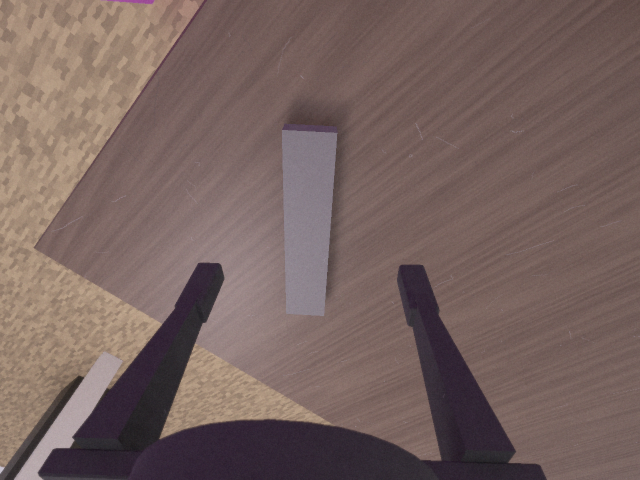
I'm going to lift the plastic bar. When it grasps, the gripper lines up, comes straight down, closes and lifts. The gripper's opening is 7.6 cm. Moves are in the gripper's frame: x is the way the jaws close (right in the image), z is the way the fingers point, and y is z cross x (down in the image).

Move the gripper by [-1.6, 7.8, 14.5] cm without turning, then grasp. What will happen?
It's held firmly, and lifts cleanly.

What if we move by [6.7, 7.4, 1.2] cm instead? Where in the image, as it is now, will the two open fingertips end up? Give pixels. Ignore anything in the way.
[364, 354] and [494, 357]

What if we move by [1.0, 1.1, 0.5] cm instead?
[252, 282] and [416, 283]
